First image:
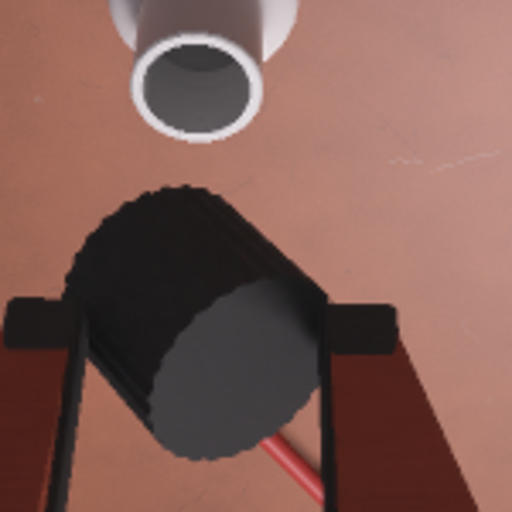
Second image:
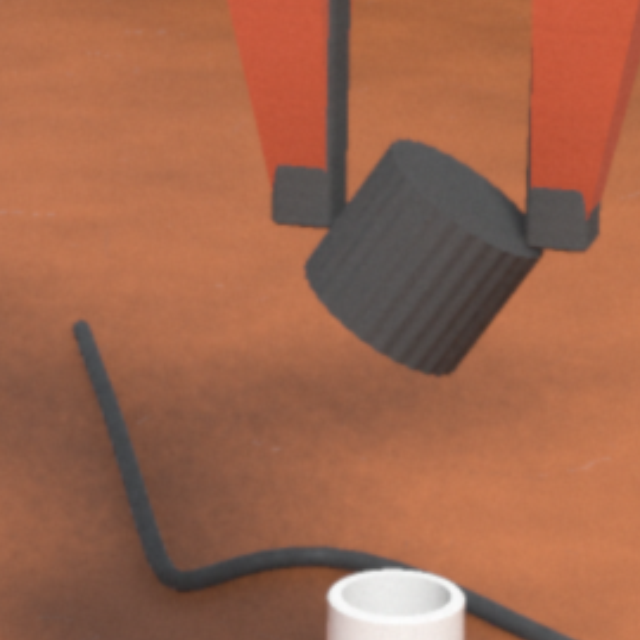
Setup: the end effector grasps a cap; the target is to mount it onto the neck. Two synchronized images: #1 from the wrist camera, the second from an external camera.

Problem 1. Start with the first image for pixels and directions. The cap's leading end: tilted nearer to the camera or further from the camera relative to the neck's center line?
further
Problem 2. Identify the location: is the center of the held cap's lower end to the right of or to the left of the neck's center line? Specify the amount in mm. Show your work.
Leading end at (154, 275), neck at (196, 89)
Gap along the axis ≈ 40.8 mm
Pushed straight on, it lands at (172, 85)
Its miss has a component of 24.5 px to the left
Scale that way ≈ 6.96 px/mm
Offset = 24.5 / 6.96 = 3.5 mm
=> left, 3.5 mm
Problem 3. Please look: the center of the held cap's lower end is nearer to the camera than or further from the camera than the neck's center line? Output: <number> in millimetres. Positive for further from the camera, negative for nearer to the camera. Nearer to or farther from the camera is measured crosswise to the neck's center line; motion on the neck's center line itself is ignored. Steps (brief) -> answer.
The first image: leading end at (154, 275), neck at (196, 89)
The second image: leading end at (380, 316), neck at (396, 594)
Let g be the gap along the axis, d the offset away from the first image's camera, and s the offset to the right in the first image
s ≈ -3.5 mm
In the first image it looks 23.0 mm out along the axis: 0.57 g + 0.82 d + 0.01 s = 23.0
In the second image it looks 38.3 mm out along the axis: 0.92 g - 0.36 d - 0.13 s = 38.3
Solving: g = 41.0 mm, d = -0.4 mm
=> -0.4
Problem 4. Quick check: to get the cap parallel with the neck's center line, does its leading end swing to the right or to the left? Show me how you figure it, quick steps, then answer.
Leading end at (154, 275)
20 mm back along its center line: (242, 366)
If it were straight, that would be at (143, 394)
The difference has a component of 95.7 px to the right
At about 8.85 px/mm, that's 95.7 / 8.85 = 10.8 mm
Its tail end leans asin(10.8 / 20) = 33° that way, so its leading end points to the left
=> right
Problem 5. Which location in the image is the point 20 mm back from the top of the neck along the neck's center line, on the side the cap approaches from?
(190, 175)
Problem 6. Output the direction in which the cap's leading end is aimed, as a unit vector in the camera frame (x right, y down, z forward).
[-0.57, -0.52, 0.64]
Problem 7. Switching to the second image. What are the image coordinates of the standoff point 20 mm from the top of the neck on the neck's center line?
(399, 462)
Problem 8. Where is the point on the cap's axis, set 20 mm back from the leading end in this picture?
(464, 203)
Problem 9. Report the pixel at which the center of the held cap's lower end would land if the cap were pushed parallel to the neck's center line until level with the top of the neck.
(373, 590)
